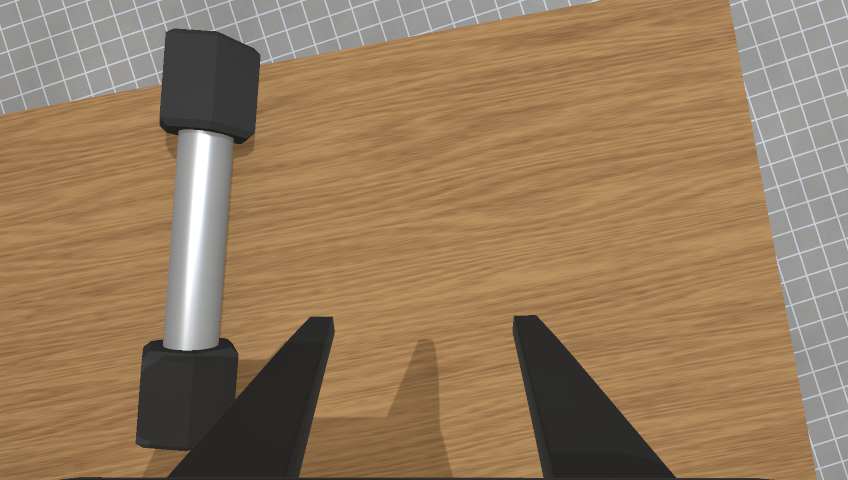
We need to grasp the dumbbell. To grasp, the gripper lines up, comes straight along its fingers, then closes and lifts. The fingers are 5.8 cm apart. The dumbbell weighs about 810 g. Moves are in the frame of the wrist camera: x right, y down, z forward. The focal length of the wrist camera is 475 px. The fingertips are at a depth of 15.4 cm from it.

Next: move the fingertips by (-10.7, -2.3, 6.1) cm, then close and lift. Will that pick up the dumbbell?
No.

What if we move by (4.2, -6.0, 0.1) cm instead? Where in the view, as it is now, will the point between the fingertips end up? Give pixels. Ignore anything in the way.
(551, 138)

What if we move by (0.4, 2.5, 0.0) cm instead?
(434, 400)
